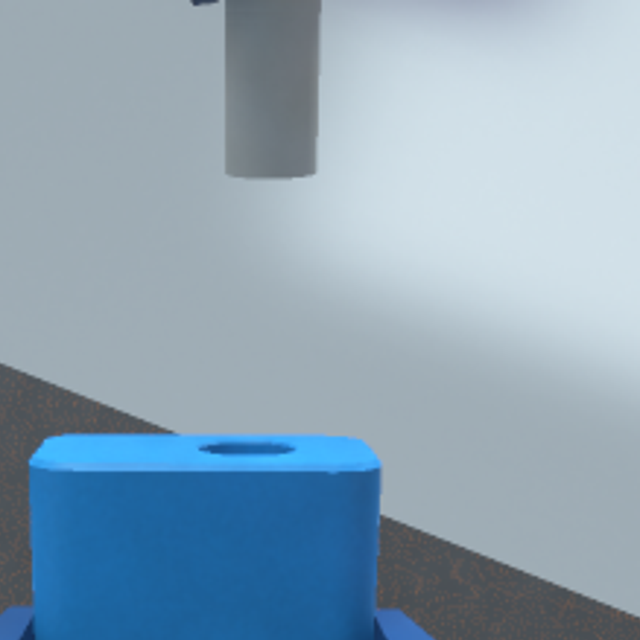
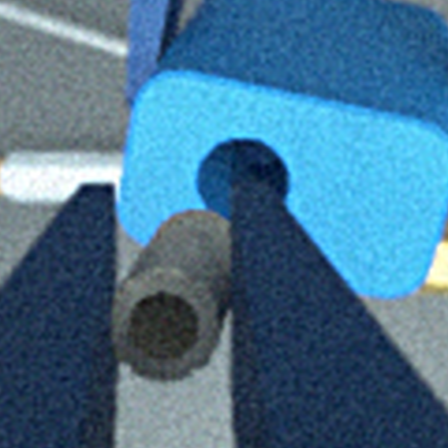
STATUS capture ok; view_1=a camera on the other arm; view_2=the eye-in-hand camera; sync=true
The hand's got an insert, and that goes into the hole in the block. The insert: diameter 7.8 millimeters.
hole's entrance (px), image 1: [246, 447]
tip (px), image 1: [271, 172]
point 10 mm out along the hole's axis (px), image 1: [248, 334]
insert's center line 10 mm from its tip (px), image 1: [272, 43]
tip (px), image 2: [195, 255]
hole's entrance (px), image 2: [242, 183]
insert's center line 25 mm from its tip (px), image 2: [168, 315]
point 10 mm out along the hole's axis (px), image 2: [231, 213]
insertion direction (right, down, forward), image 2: [0.19, -0.33, 0.93]
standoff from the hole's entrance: 0.0234 m
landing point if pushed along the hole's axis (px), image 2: [225, 179]
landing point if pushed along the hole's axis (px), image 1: [265, 447]

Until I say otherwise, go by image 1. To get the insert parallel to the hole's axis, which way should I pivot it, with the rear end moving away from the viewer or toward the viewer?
away
